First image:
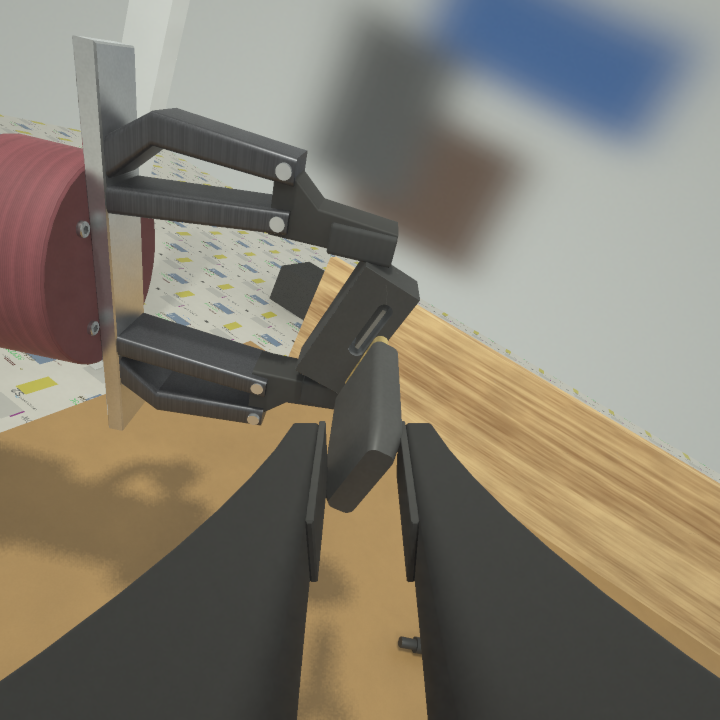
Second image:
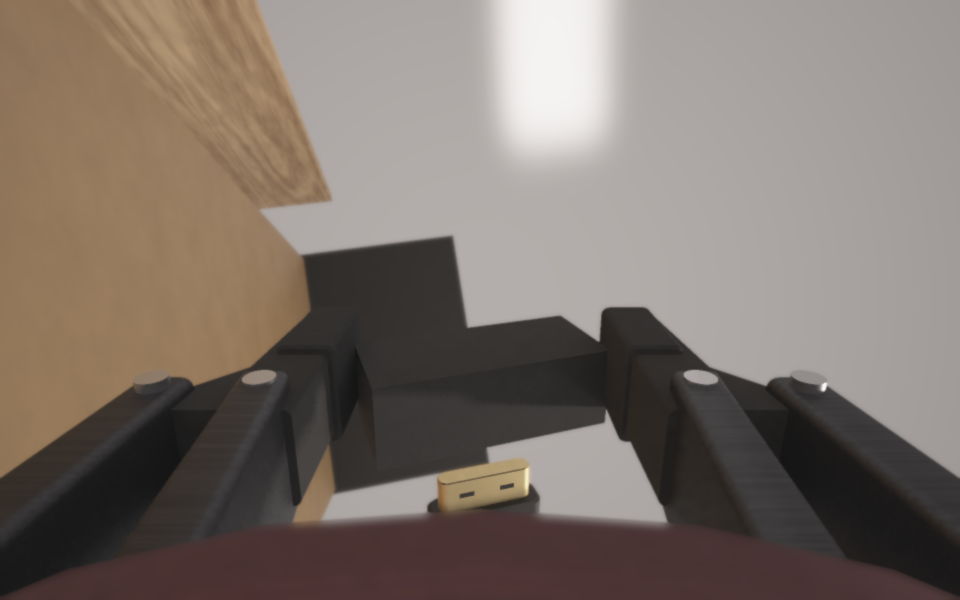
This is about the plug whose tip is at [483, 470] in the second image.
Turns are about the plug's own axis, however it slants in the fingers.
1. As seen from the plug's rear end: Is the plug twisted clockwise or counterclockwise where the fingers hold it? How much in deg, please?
Clockwise, 30°
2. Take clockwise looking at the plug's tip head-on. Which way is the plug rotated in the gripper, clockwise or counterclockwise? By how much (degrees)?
Counterclockwise, 30°
